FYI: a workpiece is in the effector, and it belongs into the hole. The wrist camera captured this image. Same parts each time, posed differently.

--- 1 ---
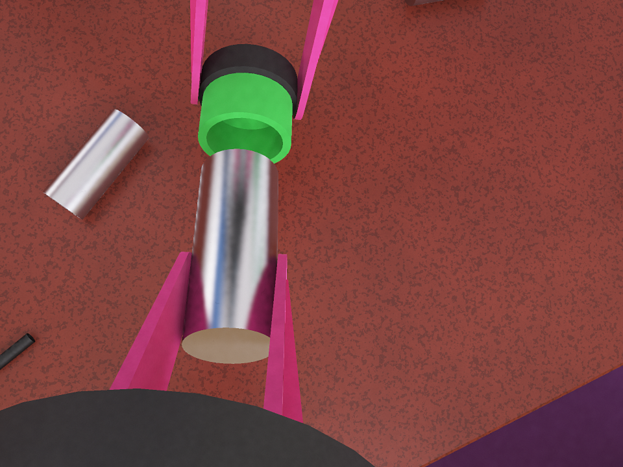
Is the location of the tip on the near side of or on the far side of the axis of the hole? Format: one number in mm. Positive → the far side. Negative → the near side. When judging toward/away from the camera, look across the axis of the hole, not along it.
-4.6
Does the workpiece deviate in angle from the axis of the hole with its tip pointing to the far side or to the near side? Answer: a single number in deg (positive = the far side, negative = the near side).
+6.6
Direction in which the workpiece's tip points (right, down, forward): [-0.02, -0.83, 0.55]

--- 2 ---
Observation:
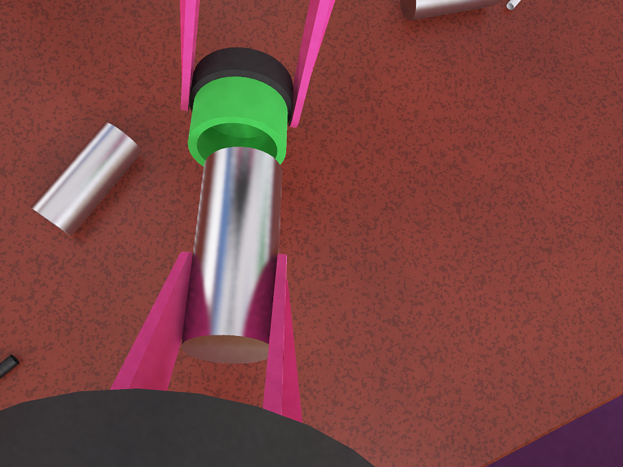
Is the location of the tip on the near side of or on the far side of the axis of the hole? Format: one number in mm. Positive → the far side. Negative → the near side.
-0.5
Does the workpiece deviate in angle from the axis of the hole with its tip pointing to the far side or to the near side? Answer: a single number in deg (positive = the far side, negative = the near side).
-0.2
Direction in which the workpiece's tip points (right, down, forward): [0.01, -0.87, 0.49]

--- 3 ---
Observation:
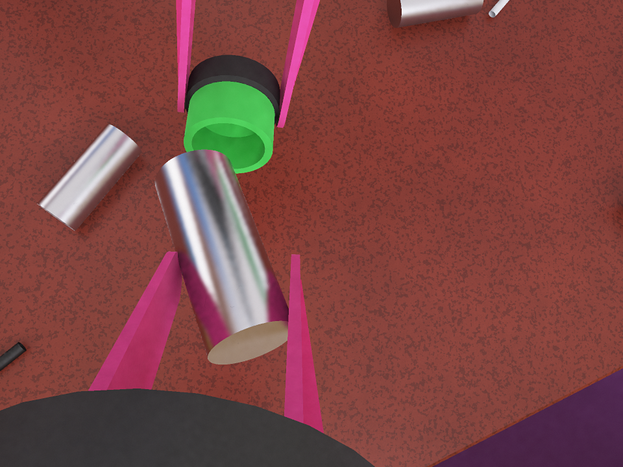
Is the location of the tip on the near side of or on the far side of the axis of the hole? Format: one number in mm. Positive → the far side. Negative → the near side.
-12.0
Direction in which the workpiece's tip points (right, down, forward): [-0.36, -0.81, 0.46]

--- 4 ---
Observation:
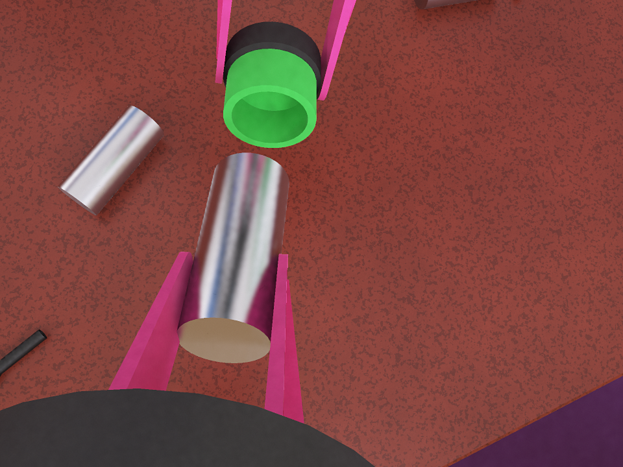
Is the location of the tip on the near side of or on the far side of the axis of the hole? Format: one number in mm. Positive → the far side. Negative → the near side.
+3.5
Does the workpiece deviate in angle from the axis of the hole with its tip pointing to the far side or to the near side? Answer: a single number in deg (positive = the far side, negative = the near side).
+8.6
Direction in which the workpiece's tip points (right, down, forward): [0.06, -0.78, 0.63]

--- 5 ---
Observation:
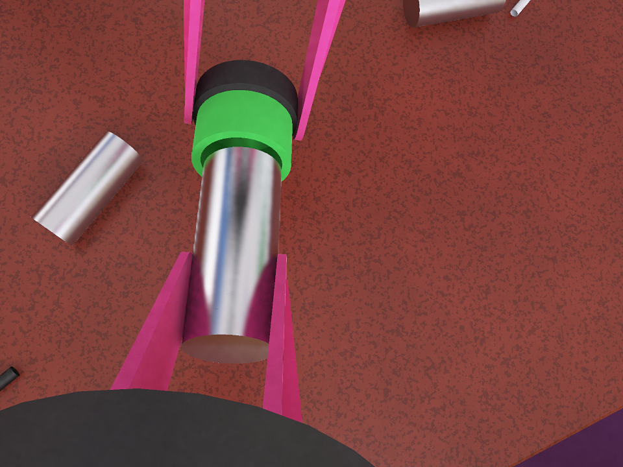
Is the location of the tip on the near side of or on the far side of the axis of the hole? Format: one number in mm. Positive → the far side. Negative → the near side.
-0.1
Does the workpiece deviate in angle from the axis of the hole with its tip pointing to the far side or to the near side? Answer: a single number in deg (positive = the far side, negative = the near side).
0.0
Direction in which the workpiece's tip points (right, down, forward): [0.00, -0.87, 0.49]

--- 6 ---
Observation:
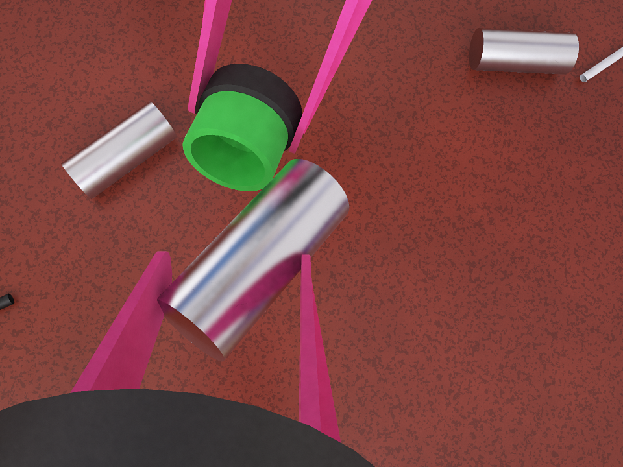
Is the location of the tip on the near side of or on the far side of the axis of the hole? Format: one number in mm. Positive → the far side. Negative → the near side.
-12.0
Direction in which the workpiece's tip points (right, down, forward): [0.59, -0.69, 0.42]

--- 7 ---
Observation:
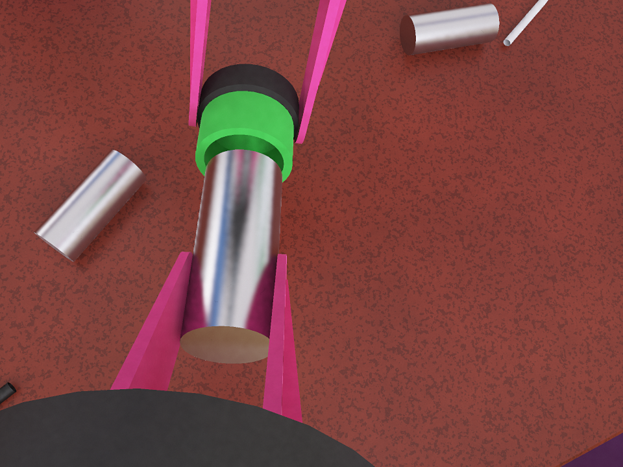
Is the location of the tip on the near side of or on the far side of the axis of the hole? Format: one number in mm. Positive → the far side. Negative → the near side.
-0.2
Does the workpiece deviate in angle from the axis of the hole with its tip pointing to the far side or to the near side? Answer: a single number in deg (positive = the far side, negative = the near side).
+0.1
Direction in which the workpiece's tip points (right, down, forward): [0.01, -0.82, 0.57]

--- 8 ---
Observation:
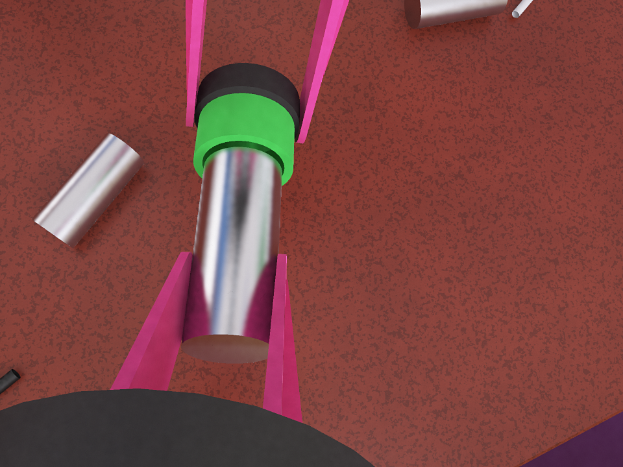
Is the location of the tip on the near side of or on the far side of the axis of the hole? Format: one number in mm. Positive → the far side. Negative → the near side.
0.0
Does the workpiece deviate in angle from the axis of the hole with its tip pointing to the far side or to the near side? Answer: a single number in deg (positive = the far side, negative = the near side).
0.0
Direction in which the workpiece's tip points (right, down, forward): [0.01, -0.87, 0.50]
